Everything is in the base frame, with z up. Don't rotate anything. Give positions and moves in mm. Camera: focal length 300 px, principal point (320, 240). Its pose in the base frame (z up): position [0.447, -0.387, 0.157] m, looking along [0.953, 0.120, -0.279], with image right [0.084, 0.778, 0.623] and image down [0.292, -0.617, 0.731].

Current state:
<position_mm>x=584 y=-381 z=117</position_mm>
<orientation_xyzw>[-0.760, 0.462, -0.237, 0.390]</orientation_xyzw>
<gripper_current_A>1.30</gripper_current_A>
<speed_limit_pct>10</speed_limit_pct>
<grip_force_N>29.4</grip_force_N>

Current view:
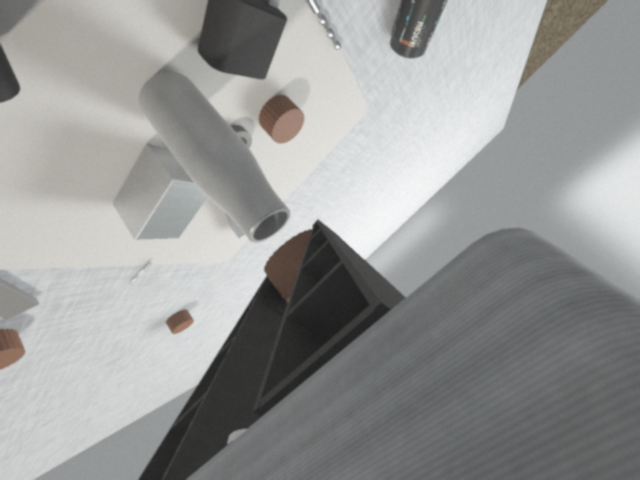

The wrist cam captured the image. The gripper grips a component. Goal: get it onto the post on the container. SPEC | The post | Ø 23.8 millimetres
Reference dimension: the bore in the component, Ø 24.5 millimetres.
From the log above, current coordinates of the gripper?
x=584 y=-381 z=117
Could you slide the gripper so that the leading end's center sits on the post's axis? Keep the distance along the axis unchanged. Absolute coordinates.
x=584 y=-381 z=117
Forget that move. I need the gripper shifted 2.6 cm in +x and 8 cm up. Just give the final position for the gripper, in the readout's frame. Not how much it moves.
x=610 y=-381 z=197
